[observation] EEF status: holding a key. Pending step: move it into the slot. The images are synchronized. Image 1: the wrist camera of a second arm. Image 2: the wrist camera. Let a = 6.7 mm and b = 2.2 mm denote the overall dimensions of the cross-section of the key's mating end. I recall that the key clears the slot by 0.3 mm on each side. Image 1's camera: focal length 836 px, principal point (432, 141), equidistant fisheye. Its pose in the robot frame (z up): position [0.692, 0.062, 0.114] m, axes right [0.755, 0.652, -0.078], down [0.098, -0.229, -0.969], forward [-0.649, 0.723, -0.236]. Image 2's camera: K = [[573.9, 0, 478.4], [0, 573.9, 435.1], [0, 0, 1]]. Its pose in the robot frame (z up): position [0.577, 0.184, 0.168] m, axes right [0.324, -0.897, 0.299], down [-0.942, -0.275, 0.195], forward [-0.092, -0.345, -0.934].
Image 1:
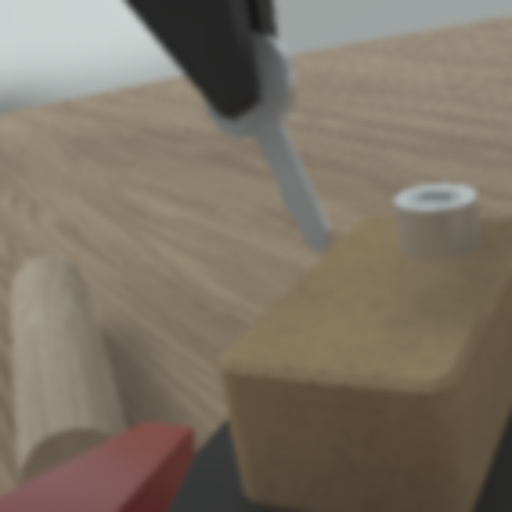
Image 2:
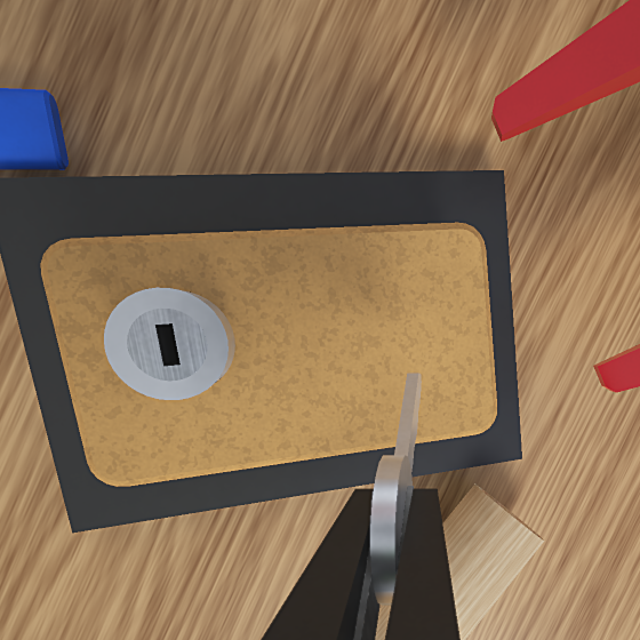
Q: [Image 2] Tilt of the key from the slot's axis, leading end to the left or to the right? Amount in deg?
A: Right, 15°
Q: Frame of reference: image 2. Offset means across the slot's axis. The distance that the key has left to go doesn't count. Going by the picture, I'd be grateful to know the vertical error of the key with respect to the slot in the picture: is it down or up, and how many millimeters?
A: Down, 6.9 mm
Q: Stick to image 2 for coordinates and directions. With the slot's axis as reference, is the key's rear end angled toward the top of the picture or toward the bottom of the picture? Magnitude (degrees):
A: Down, 30°
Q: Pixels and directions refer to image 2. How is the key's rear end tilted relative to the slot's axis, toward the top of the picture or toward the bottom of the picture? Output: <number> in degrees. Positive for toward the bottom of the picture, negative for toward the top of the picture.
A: 30
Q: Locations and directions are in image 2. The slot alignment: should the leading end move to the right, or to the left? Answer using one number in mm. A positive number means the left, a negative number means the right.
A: 43.7
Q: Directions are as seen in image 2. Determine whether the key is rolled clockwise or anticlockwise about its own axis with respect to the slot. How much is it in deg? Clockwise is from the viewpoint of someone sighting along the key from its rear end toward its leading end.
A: 0°
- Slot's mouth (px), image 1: (435, 196)
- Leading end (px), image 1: (322, 251)
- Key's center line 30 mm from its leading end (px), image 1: (262, 117)
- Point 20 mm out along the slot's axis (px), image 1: (429, 113)
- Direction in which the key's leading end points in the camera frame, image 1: [0.44, 0.87, -0.22]
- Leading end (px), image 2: (415, 377)
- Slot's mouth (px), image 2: (168, 345)
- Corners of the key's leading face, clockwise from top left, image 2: (409, 373), (420, 373), (421, 381), (410, 381)
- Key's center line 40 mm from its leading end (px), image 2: (393, 541)
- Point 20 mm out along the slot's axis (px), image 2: (139, 351)
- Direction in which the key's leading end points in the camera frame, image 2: [0.00, -0.67, 0.74]
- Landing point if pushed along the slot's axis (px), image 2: (413, 376)
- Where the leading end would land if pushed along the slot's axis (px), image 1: (324, 263)
